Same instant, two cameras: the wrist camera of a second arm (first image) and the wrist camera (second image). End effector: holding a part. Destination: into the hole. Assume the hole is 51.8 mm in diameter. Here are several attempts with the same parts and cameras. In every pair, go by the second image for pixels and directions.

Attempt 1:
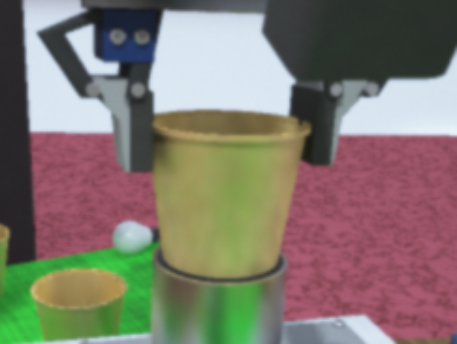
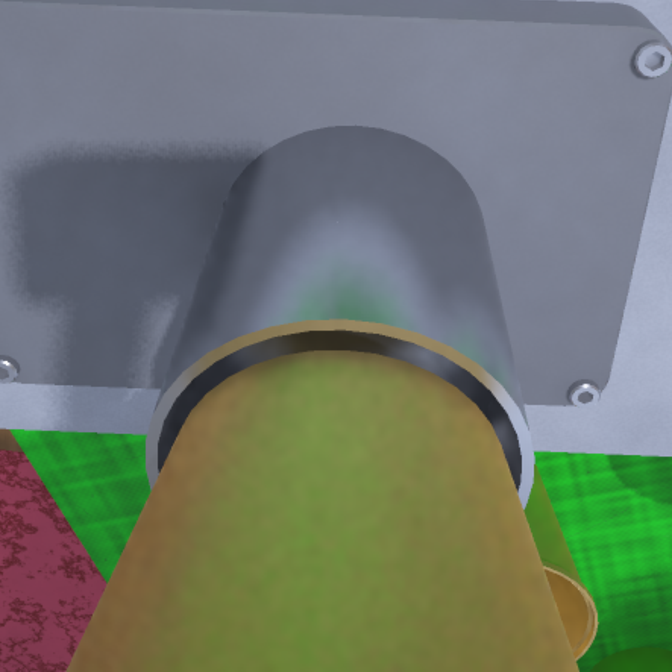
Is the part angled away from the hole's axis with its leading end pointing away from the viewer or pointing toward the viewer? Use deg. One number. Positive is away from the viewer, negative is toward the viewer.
0

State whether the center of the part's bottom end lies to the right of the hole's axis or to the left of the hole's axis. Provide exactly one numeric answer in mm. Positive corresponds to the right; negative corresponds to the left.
0.0

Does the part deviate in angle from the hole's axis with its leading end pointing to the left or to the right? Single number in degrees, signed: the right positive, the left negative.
0

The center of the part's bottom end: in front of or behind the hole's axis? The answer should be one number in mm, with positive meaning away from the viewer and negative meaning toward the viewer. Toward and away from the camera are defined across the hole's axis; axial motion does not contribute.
0.0
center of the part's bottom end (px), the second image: [338, 479]

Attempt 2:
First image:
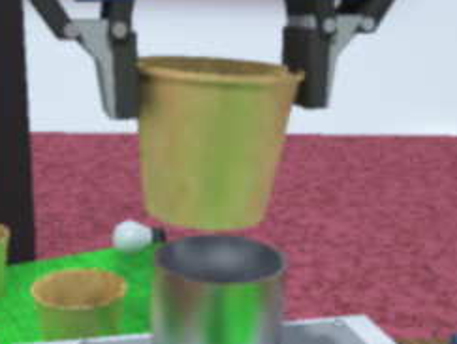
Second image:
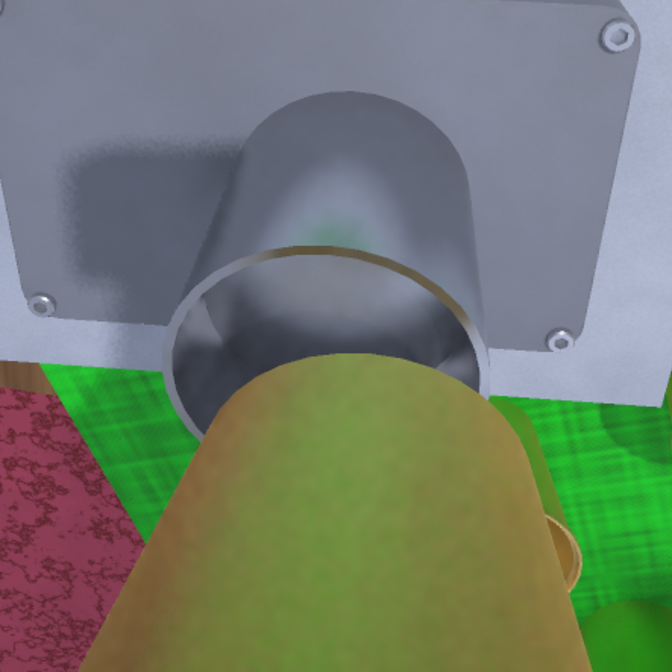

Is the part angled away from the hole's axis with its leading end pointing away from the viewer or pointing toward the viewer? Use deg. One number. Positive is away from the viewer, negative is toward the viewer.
2

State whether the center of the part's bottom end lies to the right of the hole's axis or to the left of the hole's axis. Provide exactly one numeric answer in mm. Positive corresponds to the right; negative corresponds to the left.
7.7

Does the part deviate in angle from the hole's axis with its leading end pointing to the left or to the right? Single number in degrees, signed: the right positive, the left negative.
2

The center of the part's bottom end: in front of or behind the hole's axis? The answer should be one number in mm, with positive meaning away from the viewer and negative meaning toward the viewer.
-3.1
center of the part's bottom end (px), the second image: [364, 484]

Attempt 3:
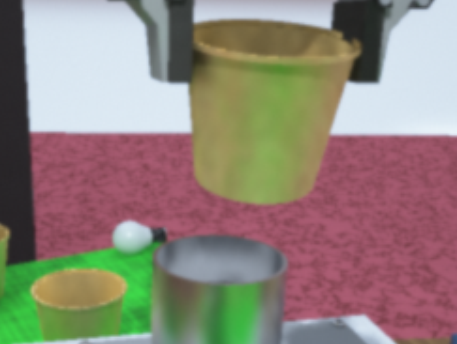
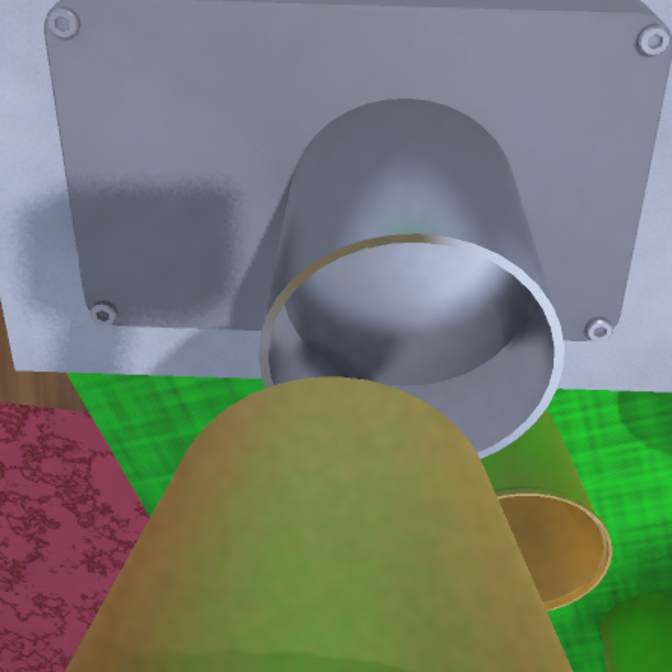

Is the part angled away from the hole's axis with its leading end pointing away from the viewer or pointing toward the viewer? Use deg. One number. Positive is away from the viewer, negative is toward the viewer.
11

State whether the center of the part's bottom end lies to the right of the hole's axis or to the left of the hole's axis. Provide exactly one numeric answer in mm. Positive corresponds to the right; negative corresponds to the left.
-12.5

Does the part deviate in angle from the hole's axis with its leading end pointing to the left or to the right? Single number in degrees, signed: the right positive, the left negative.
-1

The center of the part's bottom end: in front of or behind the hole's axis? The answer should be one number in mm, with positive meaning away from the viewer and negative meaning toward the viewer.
-0.2
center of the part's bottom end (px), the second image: [332, 520]

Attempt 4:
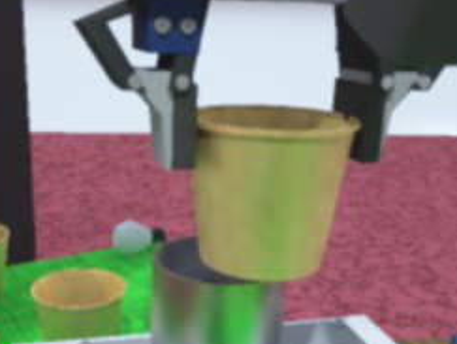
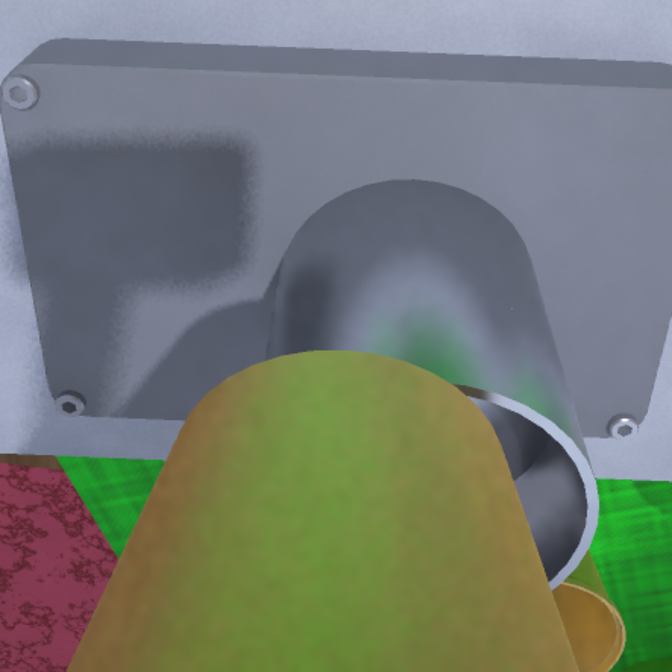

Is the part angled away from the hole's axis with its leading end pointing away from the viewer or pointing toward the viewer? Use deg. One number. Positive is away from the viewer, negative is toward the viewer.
0

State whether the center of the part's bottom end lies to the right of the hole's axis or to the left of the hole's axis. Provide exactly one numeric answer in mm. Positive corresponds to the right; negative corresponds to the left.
-11.6

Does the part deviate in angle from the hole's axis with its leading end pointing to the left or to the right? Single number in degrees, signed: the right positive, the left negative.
0

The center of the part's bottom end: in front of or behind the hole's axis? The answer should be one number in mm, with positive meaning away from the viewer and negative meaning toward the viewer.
-14.0
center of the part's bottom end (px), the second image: [338, 479]

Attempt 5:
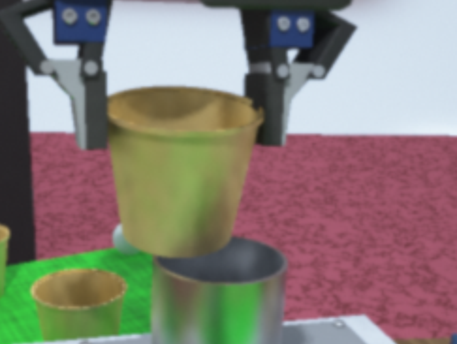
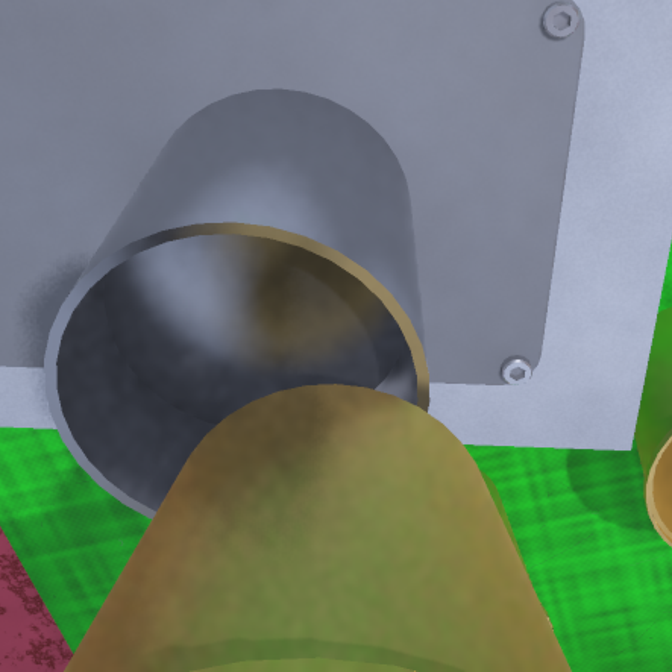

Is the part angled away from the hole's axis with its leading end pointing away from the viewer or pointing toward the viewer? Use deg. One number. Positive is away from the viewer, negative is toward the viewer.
8

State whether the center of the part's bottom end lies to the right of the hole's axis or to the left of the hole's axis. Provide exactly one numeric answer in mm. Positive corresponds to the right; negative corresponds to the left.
16.1

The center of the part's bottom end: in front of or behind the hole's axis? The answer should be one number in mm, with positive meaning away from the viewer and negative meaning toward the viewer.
17.2
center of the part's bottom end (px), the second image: [331, 531]
